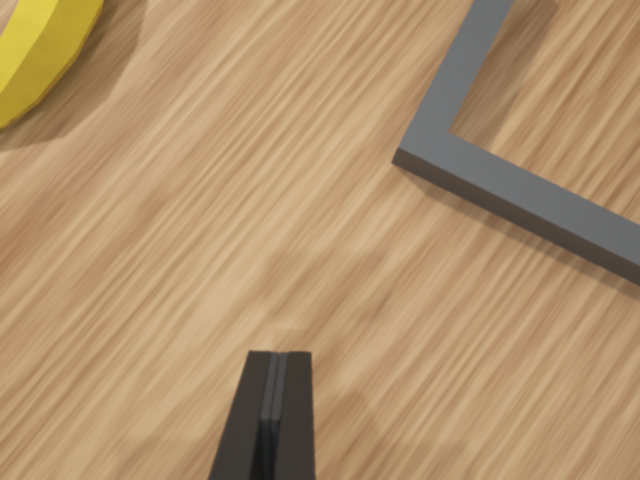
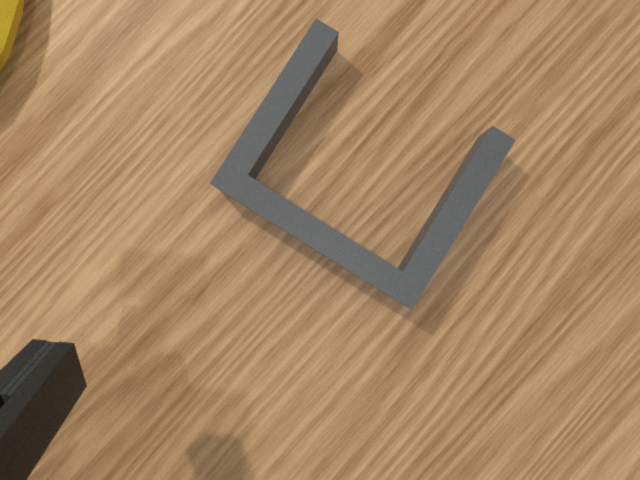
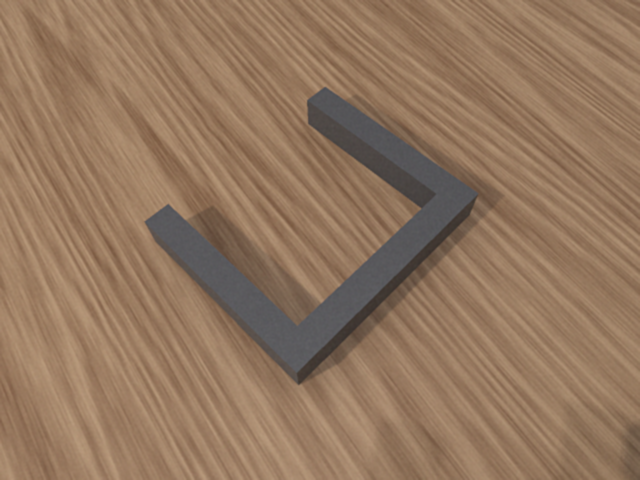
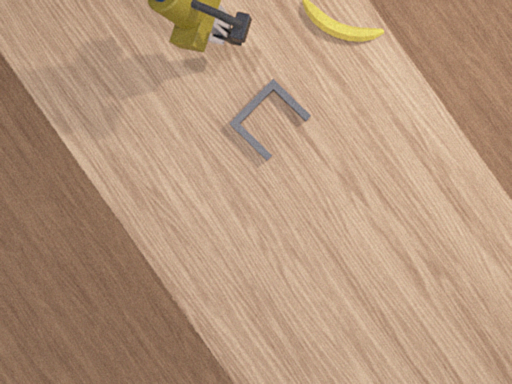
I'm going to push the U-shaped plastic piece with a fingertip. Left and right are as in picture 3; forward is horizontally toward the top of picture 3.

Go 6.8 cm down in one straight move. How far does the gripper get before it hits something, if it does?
About 5.6 cm
